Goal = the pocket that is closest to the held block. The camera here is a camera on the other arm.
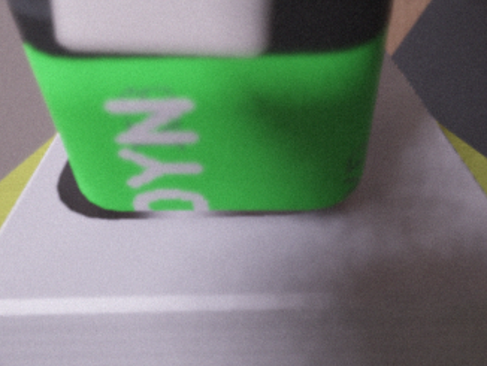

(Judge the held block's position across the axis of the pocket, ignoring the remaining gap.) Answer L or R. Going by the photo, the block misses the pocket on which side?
R
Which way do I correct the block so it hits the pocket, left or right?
left
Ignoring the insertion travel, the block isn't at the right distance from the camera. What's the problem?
It's too close to the camera.
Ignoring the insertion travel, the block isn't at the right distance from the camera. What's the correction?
Move it farther from the camera.
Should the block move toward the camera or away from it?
away
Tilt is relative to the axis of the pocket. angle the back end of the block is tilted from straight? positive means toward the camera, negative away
+14.9°
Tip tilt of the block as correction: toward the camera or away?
As correction, the tip should be tilted 14.9° toward the camera.
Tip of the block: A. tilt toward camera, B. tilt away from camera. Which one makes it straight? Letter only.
A
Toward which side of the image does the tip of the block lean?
Right
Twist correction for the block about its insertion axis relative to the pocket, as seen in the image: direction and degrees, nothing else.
counterclockwise 1.8°
